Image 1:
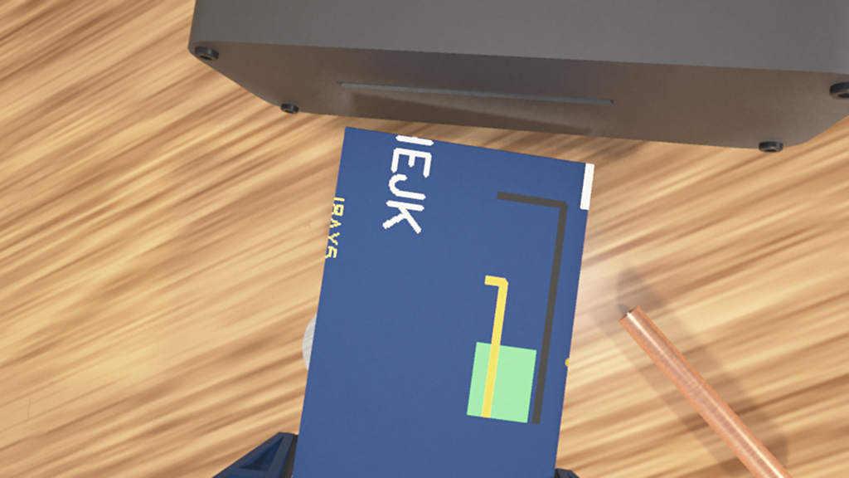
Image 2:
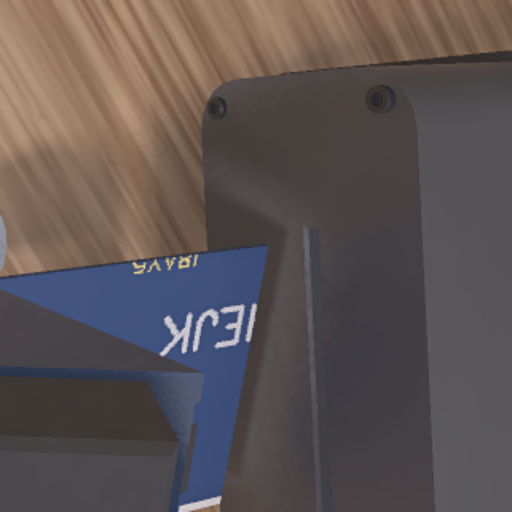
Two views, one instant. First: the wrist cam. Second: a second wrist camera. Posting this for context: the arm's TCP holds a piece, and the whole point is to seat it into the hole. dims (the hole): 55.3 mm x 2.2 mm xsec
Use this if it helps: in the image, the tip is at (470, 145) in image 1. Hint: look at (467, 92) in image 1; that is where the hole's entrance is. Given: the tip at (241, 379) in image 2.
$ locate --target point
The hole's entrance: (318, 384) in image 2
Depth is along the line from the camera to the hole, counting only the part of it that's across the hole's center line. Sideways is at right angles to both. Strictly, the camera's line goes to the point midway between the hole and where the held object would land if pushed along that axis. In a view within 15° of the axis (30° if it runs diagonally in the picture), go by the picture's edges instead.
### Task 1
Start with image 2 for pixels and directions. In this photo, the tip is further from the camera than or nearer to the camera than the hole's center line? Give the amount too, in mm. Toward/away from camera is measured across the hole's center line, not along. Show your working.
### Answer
Image 2: tip at (241, 379), hole at (318, 384)
Image 1: tip at (470, 145), hole at (467, 92)
Let g be the gap along the axis, d the offset away from image 2's camera, and s the offset downward in image 2
s ≈ -3.3 mm
In image 2 it looks 12.0 mm out along the axis: 0.72 g + 0.69 d + 0.01 s = 12.0
In image 1 it looks 10.9 mm out along the axis: 0.96 g + 0.24 d - 0.17 s = 10.9
Solving: g = 8.7 mm, d = 8.4 mm
Answer: 8.4 mm further
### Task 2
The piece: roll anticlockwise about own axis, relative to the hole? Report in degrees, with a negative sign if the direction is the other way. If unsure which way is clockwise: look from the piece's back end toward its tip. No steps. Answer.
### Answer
-17
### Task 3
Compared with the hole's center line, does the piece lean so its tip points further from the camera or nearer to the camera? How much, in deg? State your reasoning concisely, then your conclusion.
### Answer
Tip at (241, 379)
10 mm back along its center line: (197, 388)
If it were straight, that would be at (197, 388)
The difference has a component of 0.0 px further from the camera
At about 3.48 px/mm, that's 0.0 / 3.48 = 0.0 mm
Its back end leans asin(0.0 / 10) = 0° that way
Answer: 0°
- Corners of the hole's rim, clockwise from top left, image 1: (339, 82), (609, 100), (608, 103), (343, 85)
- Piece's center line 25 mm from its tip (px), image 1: (454, 261)
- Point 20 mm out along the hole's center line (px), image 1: (453, 190)
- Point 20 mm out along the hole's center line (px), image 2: (227, 402)
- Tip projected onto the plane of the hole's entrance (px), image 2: (278, 372)
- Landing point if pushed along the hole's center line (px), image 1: (476, 106)
